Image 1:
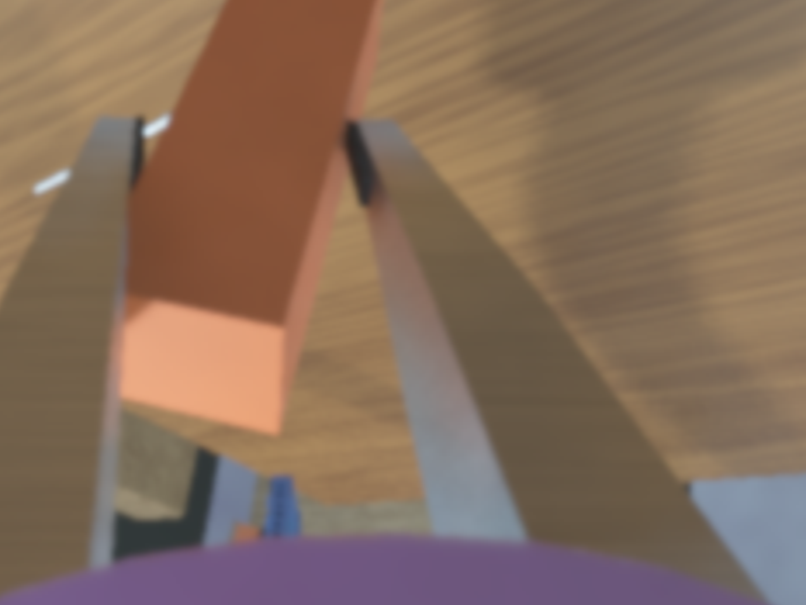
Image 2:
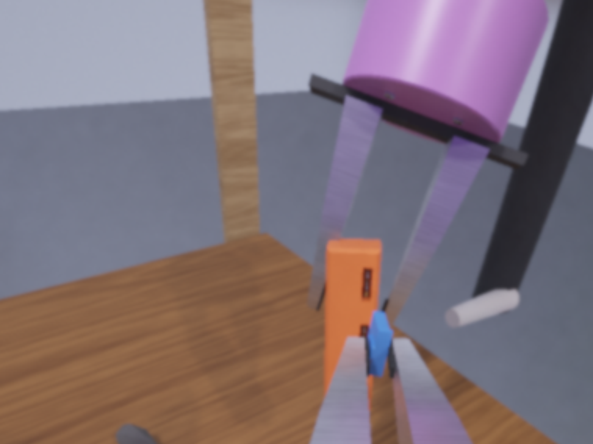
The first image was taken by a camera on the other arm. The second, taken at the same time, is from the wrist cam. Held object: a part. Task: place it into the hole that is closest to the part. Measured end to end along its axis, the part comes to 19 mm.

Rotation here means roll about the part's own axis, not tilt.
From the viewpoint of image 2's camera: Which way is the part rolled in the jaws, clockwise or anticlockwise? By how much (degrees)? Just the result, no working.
8° clockwise
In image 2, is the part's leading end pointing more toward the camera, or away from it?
Away
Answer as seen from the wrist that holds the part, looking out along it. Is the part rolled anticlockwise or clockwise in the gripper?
Clockwise
